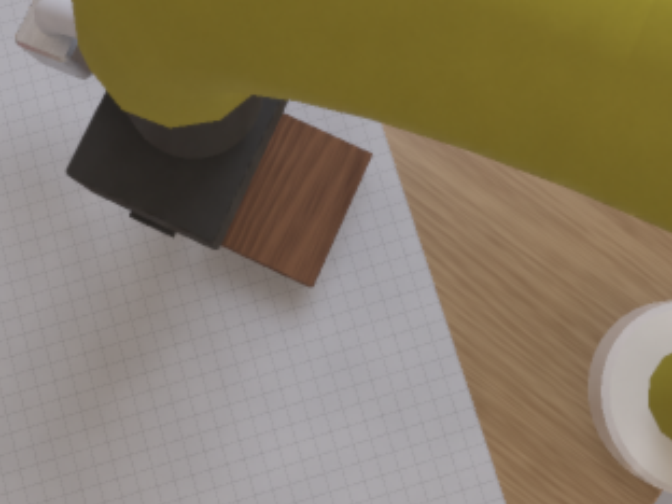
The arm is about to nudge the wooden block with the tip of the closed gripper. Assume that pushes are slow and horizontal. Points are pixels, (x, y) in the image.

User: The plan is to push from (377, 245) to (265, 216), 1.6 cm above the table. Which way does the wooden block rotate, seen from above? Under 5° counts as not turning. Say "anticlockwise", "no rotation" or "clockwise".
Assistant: clockwise
